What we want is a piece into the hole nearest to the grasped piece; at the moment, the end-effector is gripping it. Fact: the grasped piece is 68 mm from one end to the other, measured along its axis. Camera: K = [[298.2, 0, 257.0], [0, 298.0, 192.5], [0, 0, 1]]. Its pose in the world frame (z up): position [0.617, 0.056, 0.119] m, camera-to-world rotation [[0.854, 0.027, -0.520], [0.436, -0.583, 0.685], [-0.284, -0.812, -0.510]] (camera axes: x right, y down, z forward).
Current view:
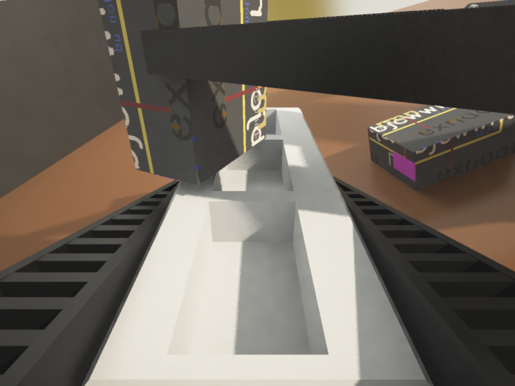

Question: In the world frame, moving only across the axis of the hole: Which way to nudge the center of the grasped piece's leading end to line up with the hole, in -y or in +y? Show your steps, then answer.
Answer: Move right ≈ 18.3 mm, along [0.81, 0.52, -0.29]
Move away from the camera ≈ 1.2 mm, along [-0.54, 0.84, -0.01]
y: 18.3 × 0.52 + 1.2 × 0.84 = 10.5 mm
=> +y
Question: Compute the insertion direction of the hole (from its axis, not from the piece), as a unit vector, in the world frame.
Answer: [-0.24, -0.16, -0.96]
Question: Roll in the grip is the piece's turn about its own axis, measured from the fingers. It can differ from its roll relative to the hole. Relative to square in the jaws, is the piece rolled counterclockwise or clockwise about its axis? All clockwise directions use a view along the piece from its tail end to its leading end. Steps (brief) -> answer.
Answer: Across its leading end, its midline runs from [182, 147] to [236, 158]
Square in the fingers, that would run from [176, 153] to [240, 153]
So it's rolled about 27° clockwise
=> Clockwise
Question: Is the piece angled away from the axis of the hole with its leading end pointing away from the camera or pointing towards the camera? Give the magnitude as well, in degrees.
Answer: 0 degrees
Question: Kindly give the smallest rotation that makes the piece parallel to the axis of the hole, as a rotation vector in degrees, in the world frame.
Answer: [0, 0, 0]
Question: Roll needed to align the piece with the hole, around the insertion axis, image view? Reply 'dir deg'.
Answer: ccw 27
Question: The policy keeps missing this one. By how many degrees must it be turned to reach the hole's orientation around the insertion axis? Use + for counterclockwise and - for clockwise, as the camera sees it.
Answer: 27°
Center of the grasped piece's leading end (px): [208, 153]
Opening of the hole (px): [253, 160]
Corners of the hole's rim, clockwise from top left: [225, 139], [282, 139], [293, 190], [211, 190]
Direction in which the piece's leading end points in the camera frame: [0.00, 0.87, 0.50]
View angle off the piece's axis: 68 degrees
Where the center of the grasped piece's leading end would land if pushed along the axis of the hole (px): [209, 163]
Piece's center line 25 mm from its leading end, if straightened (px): [202, 88]
